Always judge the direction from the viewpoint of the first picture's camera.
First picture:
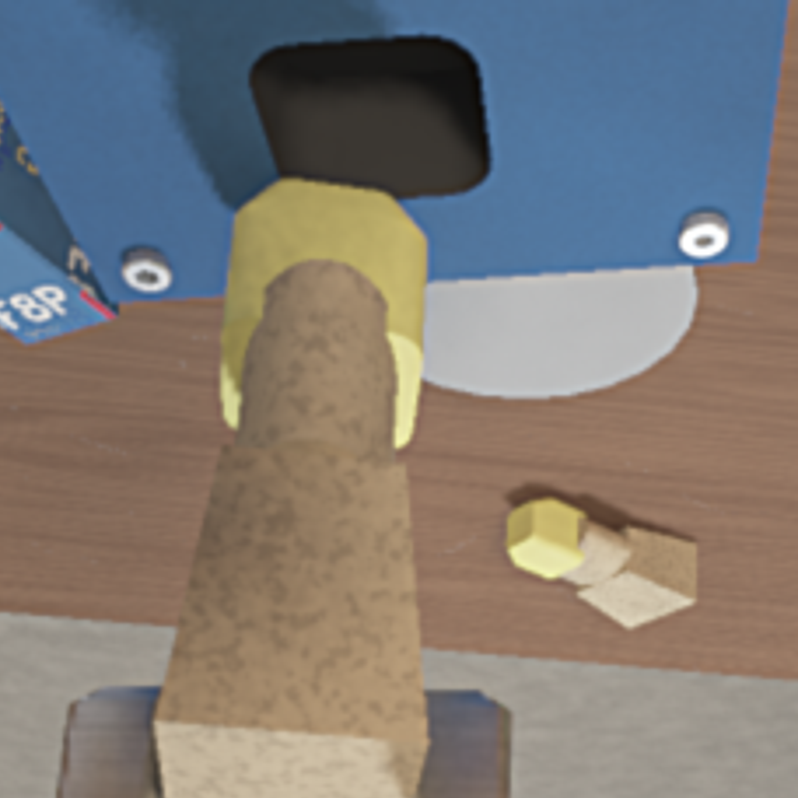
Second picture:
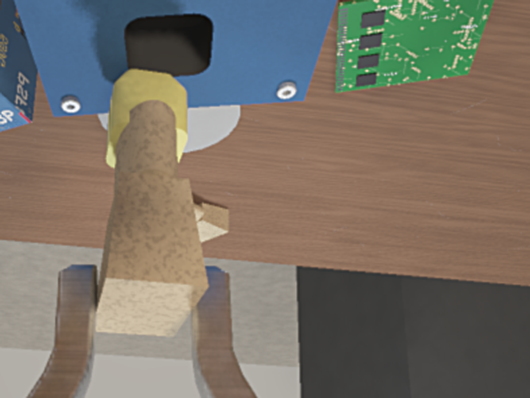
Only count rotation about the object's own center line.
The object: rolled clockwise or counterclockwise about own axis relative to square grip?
clockwise
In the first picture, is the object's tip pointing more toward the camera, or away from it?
away
